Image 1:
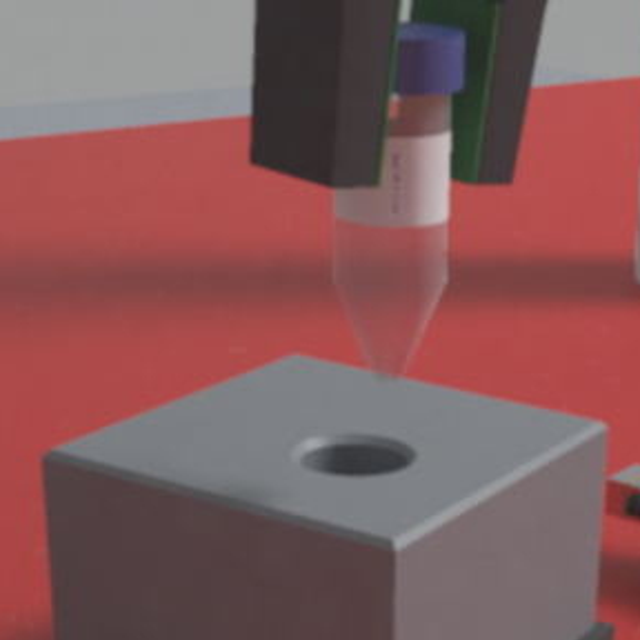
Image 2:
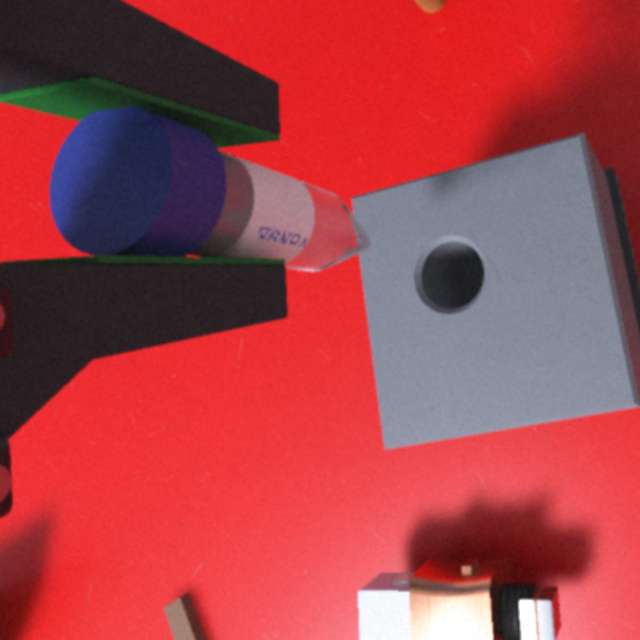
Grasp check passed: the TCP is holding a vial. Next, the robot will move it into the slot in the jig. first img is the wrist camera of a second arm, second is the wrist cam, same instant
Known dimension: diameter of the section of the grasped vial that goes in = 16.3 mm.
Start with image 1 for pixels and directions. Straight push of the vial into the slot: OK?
Not yet. Move the vial 5.1 mm to the left and 13.2 mm away from the viewer. Then push it straight in.
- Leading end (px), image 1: [387, 377]
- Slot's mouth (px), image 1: [354, 454]
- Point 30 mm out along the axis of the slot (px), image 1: [355, 269]
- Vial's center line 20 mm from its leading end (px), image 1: [390, 244]
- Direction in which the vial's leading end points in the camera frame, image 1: [-0.05, 0.90, 0.43]
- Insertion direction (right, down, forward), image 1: [-0.05, 0.90, 0.43]
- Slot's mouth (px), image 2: [449, 274]
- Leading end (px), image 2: [362, 242]
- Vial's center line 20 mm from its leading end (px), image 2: [294, 225]
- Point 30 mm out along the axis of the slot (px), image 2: [378, 258]
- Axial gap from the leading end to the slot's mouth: 17.1 mm
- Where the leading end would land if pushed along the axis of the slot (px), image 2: [404, 253]
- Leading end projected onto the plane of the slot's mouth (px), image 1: [386, 484]
